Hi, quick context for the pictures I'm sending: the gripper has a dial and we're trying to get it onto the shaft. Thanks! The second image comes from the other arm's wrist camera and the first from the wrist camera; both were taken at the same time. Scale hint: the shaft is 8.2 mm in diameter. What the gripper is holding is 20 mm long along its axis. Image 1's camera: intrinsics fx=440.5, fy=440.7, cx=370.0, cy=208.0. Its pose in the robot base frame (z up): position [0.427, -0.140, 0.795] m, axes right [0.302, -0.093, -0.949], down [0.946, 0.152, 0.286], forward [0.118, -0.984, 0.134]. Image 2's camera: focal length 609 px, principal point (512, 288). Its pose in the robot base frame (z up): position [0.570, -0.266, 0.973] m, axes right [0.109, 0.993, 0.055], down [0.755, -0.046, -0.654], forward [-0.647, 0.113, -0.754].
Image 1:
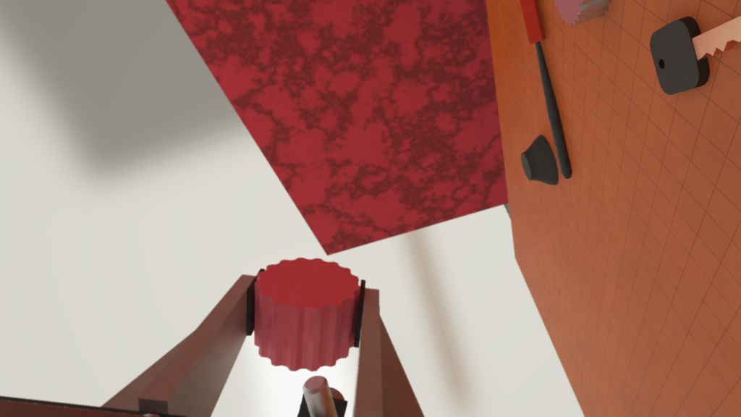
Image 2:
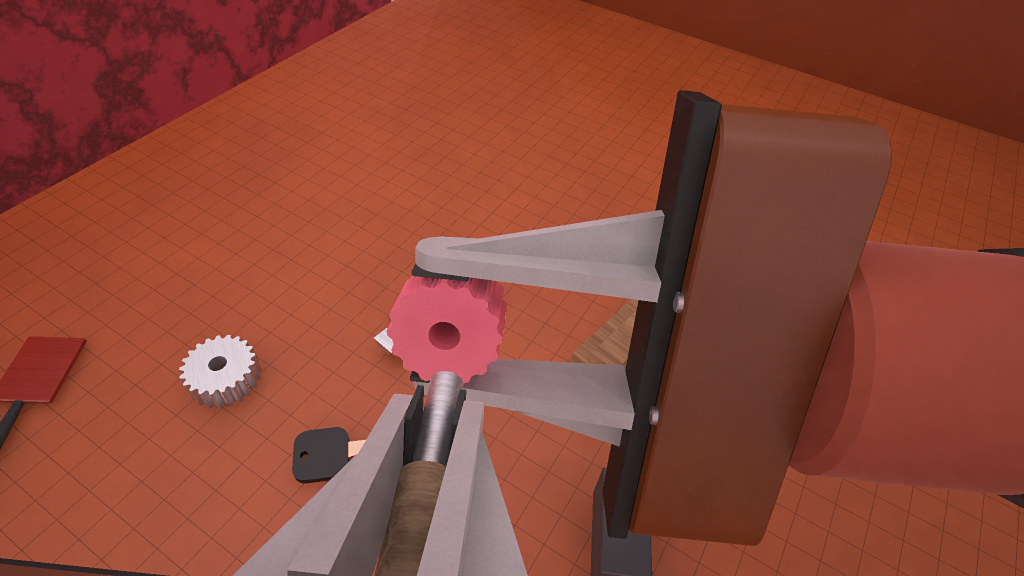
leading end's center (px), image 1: (304, 338)
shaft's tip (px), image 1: (314, 382)
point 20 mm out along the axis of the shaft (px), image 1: (298, 328)
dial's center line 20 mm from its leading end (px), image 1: (308, 280)
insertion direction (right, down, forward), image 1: [0.20, 0.93, 0.32]
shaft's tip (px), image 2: (447, 379)
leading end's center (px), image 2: (444, 336)
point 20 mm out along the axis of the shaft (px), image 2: (458, 321)
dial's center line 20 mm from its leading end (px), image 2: (454, 302)
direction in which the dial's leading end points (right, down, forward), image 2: [-0.05, 0.41, -0.91]
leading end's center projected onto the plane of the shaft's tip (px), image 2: (435, 378)
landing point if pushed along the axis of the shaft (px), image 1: (315, 375)
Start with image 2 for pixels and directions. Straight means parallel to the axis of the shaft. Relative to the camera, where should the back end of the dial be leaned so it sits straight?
Toward the camera
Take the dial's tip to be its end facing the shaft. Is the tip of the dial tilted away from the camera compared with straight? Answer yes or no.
no
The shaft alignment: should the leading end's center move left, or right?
right
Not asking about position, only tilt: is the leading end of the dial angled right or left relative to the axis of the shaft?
left
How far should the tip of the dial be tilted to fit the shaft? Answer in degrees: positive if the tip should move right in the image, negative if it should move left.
+2°
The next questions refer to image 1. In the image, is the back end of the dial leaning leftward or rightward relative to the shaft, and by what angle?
Rightward, 16°
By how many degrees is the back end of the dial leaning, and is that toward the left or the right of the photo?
16°, toward the right.
